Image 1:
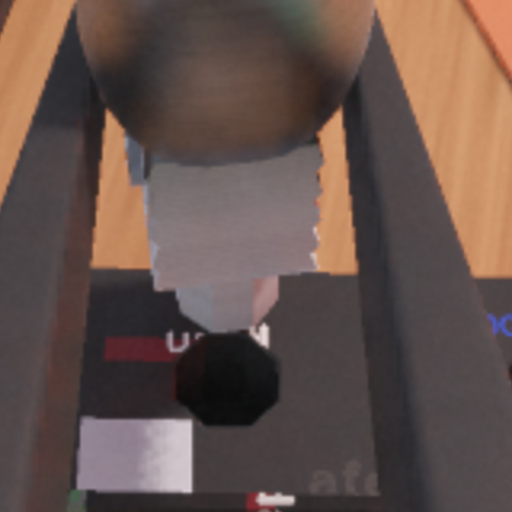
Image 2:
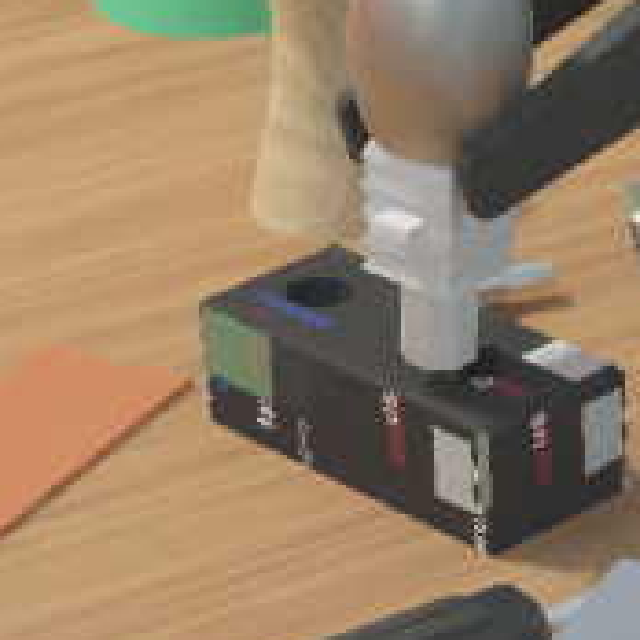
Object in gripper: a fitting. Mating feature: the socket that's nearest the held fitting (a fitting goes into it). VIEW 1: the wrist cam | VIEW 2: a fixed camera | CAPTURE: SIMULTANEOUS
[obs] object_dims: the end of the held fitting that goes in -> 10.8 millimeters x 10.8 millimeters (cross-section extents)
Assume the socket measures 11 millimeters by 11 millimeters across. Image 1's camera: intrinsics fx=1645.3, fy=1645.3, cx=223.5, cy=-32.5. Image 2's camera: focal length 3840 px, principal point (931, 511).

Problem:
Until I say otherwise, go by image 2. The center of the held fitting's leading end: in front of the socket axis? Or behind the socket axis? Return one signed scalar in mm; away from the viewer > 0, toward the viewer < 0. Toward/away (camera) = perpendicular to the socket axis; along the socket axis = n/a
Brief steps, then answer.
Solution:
Image 2: tip at (439, 353), socket at (479, 360)
Image 1: tip at (226, 290), socket at (227, 379)
Let g be the gap along the axis, d the offset away from image 2's camera, and s the offset to the right in image 2
s ≈ -6.1 mm
In image 2 it looks 1.3 mm out along the axis: 0.89 g + 0.45 d = 1.3
In image 1 it looks -0.9 mm across the axis (right is positive): 0.79 d - 0.61 s = -0.9
Solving: g = 4.4 mm, d = -5.8 mm
=> -5.8

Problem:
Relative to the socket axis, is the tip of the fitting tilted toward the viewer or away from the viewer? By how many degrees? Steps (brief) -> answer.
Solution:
Tip at (439, 353)
50 mm back along its center line: (441, 46)
If it were straight, that would be at (423, 43)
The difference has a component of 2.8 px toward the viewer
At about 2.66 px/mm, that's 2.8 / 2.66 = 1.1 mm
Its tail end leans asin(1.1 / 50) = 1° that way, so its tip points away from the viewer
=> Away, 1°
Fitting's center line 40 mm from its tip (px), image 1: (223, 59)
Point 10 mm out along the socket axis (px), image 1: (231, 330)
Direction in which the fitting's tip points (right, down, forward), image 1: [0.01, 0.68, 0.74]
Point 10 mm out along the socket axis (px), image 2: (477, 301)
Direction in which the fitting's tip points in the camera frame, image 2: [-0.07, 0.86, 0.50]
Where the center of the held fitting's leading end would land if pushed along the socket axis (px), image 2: (440, 380)
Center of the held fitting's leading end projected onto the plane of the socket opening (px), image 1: (224, 312)
